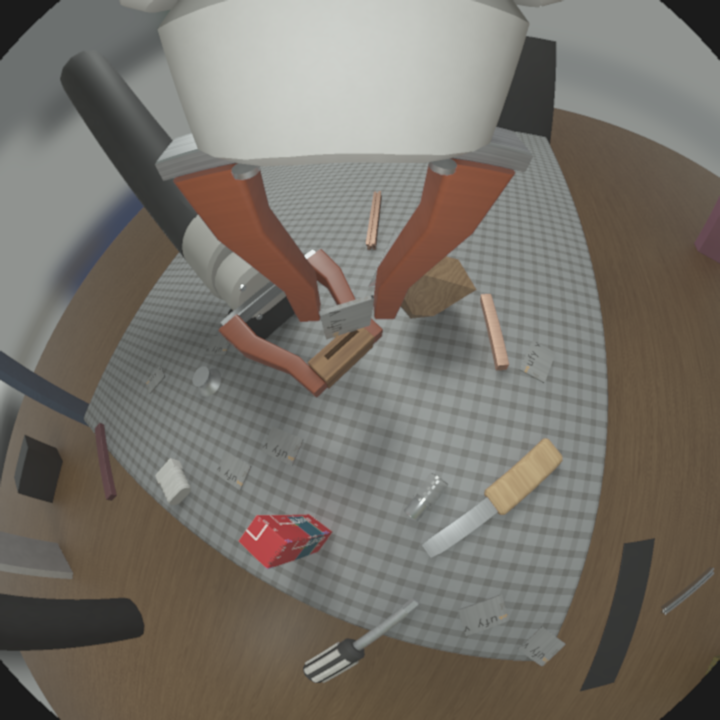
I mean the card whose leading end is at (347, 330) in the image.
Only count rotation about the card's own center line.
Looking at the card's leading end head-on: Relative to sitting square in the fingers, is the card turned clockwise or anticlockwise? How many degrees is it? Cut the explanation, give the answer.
Clockwise, 17°

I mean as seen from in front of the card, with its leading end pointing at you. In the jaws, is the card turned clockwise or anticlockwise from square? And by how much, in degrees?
Clockwise, 17°
